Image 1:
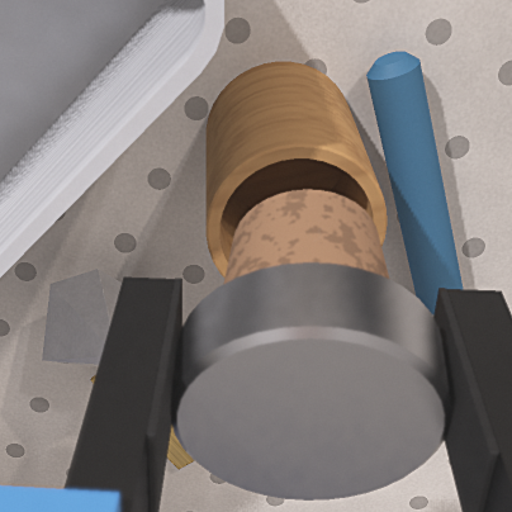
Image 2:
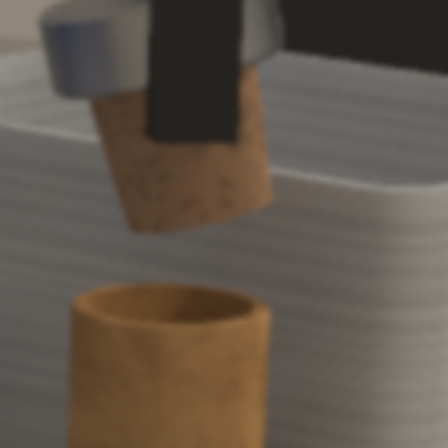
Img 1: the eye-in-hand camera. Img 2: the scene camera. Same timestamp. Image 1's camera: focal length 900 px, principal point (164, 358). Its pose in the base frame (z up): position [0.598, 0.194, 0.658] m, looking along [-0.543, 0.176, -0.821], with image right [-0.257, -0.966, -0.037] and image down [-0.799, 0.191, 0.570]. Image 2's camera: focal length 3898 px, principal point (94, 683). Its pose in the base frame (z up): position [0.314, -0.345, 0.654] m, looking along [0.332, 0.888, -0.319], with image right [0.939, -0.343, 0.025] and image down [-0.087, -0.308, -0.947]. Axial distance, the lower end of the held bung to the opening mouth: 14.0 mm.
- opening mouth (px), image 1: (296, 230)
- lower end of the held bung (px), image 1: (305, 247)
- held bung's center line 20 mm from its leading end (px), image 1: (306, 344)
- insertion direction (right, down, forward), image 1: [0.04, -0.57, 0.82]
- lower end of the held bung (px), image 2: (200, 213)
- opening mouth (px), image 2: (170, 304)
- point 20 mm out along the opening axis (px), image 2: (174, 174)
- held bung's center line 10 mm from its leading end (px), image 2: (186, 149)
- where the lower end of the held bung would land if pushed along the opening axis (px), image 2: (197, 304)
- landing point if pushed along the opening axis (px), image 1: (297, 208)
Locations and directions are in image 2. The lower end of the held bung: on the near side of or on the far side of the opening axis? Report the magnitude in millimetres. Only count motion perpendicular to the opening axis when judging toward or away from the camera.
1 mm to the far side
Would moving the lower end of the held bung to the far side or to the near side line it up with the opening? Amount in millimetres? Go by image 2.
1 mm to the near side
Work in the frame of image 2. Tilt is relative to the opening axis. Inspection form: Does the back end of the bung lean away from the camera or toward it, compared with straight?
The back end leans 2° away from the camera.
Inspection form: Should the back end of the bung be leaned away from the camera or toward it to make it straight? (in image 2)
The back end should be leaned 2° toward the camera.
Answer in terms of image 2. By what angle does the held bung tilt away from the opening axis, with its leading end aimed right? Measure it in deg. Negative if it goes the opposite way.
14
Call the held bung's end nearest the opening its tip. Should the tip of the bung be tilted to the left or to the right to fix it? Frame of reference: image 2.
The tip should be tilted to the left.
